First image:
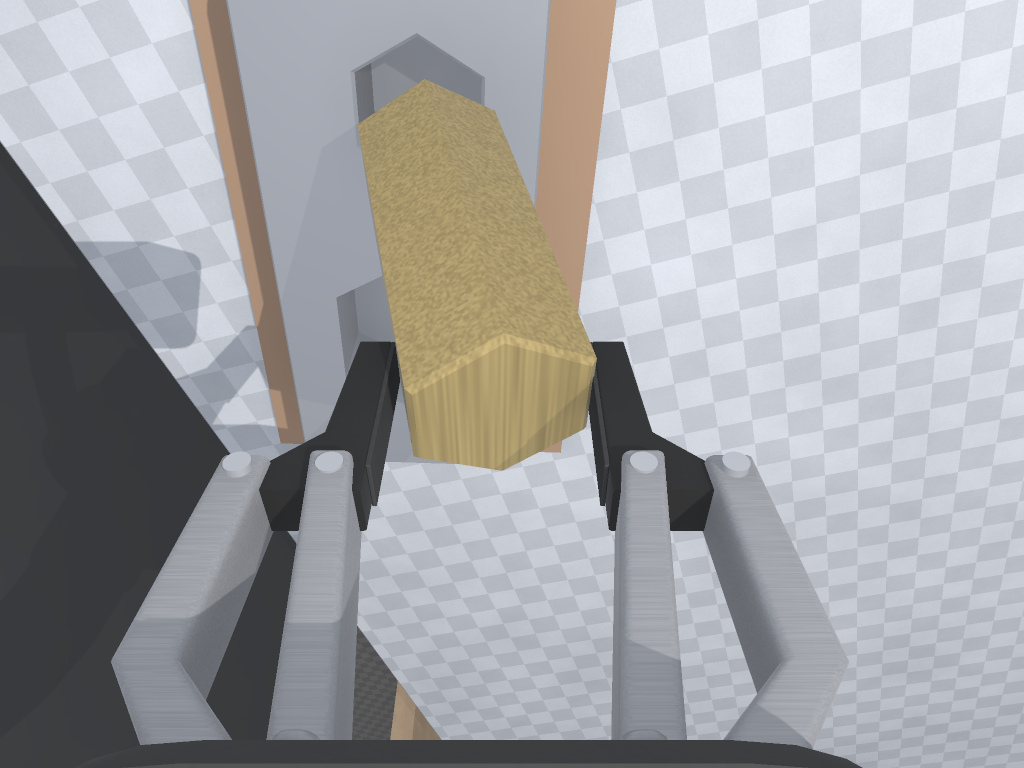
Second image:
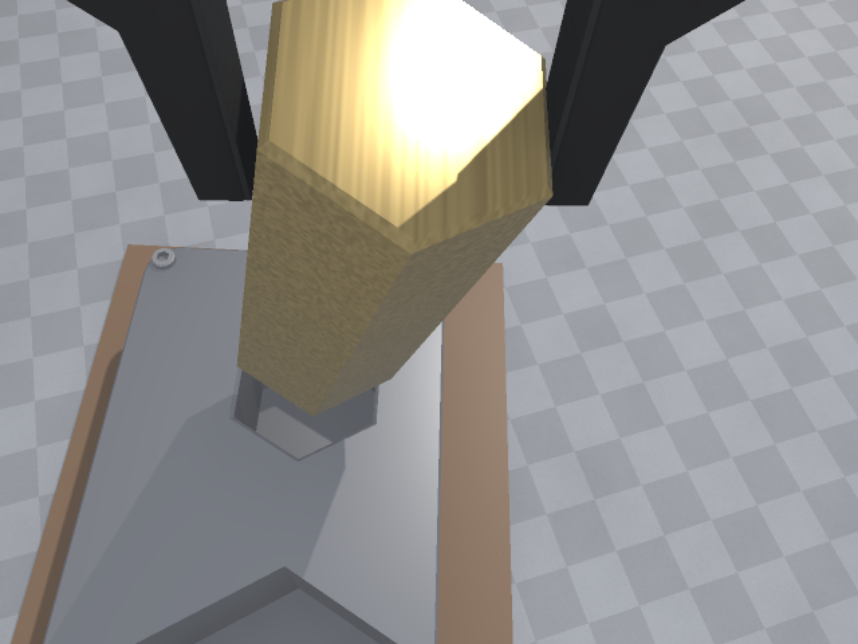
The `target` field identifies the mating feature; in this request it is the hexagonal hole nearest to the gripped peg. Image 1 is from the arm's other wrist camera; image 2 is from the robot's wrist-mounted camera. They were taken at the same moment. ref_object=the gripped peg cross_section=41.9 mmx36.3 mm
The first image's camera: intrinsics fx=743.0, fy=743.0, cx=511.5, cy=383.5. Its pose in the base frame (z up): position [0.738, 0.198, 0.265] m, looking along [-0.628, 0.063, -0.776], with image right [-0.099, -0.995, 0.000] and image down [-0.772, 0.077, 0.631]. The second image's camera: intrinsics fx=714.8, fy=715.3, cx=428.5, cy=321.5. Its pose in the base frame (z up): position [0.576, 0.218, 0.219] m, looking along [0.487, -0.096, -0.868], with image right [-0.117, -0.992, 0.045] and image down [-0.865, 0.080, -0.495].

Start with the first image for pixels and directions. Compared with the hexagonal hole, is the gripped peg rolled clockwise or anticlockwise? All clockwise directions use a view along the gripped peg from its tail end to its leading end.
Anticlockwise
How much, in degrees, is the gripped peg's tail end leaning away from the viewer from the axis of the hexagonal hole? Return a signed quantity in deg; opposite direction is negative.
+6
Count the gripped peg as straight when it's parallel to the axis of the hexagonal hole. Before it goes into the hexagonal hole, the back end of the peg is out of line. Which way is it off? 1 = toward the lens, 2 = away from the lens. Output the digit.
2
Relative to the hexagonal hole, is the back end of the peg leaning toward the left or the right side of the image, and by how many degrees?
Toward the right side, 15 degrees
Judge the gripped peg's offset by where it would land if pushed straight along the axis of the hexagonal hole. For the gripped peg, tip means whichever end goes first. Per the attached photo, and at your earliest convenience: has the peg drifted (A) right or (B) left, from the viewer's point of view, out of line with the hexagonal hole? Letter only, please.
A
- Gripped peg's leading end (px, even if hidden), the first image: (429, 150)
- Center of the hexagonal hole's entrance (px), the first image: (419, 113)
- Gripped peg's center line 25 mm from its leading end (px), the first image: (444, 204)
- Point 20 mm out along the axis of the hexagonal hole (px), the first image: (412, 138)
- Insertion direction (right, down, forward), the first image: [0.00, -0.63, 0.78]
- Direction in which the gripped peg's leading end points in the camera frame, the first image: [-0.22, -0.74, 0.63]
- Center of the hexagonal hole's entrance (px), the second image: (307, 382)
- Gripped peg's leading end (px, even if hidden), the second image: (318, 332)
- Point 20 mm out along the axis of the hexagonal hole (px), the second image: (299, 348)
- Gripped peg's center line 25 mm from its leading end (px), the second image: (333, 295)
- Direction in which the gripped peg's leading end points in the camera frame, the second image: [-0.27, 0.32, 0.91]
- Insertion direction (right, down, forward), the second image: [-0.04, 0.49, 0.87]
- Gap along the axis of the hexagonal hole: 28.9 mm
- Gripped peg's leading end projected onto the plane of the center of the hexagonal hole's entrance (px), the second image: (327, 382)
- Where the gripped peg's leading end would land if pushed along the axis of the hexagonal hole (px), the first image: (437, 113)
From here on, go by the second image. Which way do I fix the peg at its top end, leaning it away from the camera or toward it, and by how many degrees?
Away from the camera, 13°
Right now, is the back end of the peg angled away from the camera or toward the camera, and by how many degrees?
Toward the camera, 13 degrees
